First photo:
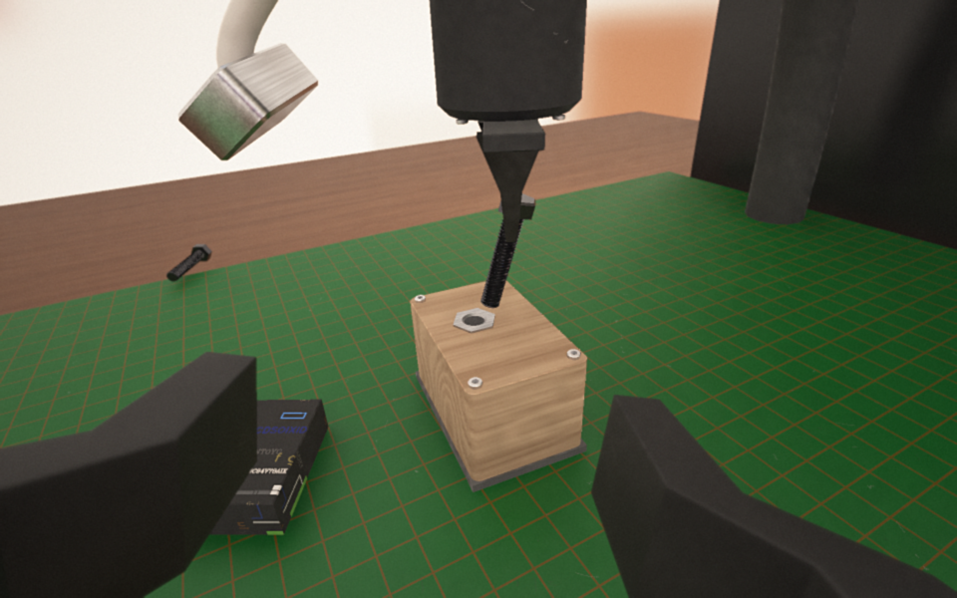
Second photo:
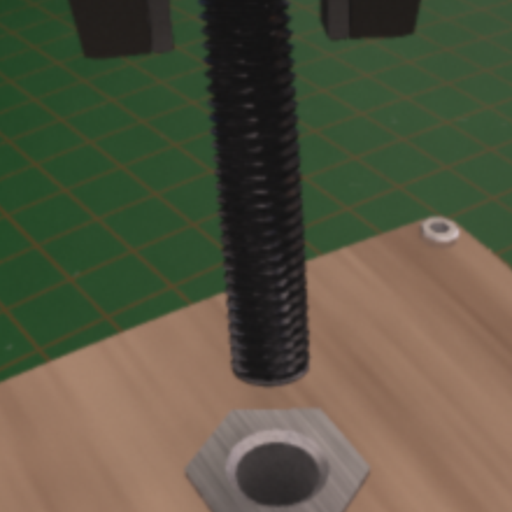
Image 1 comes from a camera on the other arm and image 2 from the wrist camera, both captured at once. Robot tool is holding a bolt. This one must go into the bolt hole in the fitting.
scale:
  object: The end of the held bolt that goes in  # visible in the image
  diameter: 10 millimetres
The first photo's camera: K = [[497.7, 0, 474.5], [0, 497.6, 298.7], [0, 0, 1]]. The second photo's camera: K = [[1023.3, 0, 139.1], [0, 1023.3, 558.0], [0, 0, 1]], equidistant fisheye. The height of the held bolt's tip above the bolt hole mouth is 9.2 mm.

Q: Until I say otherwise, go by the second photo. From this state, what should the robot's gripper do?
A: Swing the bolt's back end 2.4 degrees to the right and 15.3 degrees toward the viewer, pivoting on its leading end. Move the bolt 1 mm to the right and 8 mm toward the viewer. Then slide it straight in.
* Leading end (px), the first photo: (489, 303)
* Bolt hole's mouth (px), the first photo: (474, 319)
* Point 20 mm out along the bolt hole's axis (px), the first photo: (472, 284)
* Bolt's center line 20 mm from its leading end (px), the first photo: (499, 268)
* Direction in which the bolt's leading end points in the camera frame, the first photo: [-0.22, 0.85, 0.47]
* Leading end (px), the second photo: (270, 368)
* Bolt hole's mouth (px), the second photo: (277, 467)
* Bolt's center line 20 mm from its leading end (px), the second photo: (261, 216)
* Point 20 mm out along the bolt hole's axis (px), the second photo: (277, 349)
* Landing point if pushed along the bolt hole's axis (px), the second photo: (271, 419)
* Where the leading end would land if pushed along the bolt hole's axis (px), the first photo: (490, 319)
